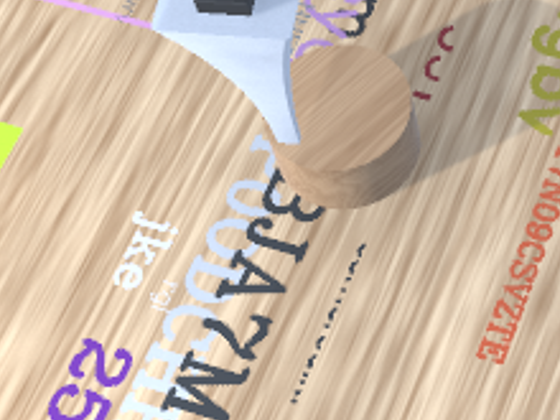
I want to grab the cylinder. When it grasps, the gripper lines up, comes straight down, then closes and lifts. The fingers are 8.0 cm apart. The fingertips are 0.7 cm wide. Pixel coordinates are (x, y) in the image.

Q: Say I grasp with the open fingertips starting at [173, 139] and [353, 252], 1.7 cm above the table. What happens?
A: The fingers miss it, and close on air.
